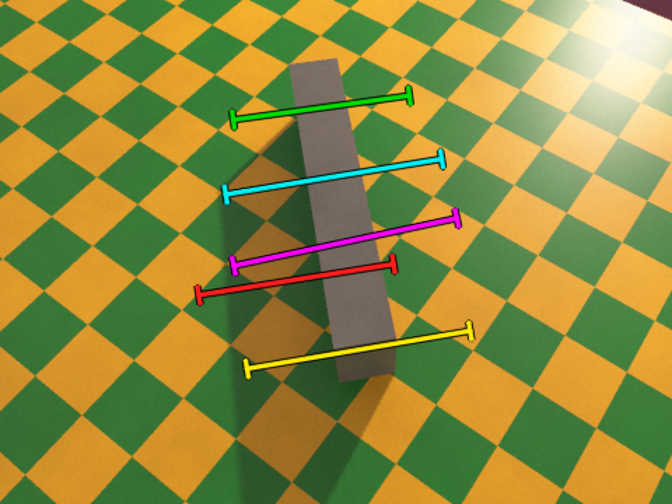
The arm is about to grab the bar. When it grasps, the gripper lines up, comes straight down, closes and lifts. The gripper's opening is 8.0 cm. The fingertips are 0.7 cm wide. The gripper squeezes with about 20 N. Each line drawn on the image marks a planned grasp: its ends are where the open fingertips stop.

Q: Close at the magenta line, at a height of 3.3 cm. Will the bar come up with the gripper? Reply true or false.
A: false
